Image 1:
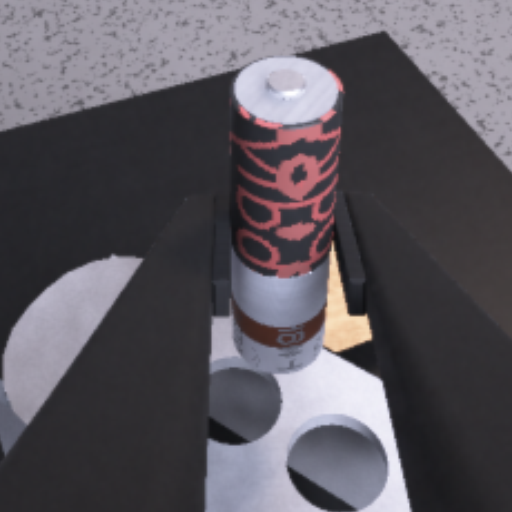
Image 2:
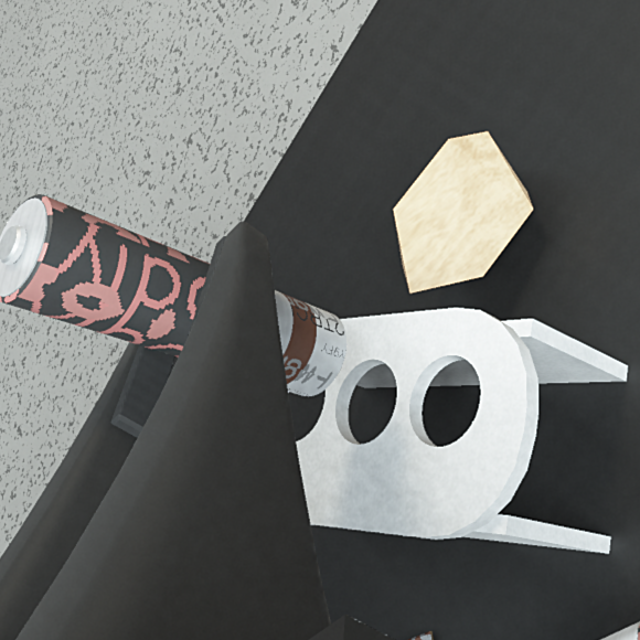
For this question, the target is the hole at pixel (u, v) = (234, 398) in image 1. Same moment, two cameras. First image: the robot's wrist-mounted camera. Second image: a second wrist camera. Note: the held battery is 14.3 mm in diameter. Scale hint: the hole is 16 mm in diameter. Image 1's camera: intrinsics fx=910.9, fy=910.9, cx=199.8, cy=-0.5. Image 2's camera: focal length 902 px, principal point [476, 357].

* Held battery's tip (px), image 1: [278, 334]
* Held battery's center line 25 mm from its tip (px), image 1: [281, 225]
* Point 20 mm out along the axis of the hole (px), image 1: [231, 325]
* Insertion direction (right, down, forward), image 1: [0.05, 0.82, 0.57]
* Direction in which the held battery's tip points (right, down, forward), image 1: [0.03, 0.82, 0.57]
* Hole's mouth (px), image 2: [365, 401]
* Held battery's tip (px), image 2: [317, 354]
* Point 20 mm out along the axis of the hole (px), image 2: [279, 375]
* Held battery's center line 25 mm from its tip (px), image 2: [189, 308]
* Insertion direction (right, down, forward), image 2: [0.62, 0.25, 0.74]
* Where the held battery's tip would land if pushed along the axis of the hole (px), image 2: [392, 380]
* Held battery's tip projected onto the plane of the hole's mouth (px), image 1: [277, 399]
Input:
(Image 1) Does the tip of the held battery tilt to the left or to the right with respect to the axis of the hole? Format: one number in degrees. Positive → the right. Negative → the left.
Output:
-1
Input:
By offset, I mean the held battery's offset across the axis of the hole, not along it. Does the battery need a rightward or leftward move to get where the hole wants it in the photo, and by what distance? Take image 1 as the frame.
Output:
Leftward, 7.3 mm
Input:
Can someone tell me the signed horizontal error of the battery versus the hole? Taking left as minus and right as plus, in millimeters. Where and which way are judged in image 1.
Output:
+7.3 mm
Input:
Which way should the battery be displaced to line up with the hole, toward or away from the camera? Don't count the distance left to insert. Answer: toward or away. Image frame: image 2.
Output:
away
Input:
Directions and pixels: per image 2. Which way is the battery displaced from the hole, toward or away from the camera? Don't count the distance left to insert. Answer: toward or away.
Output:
toward
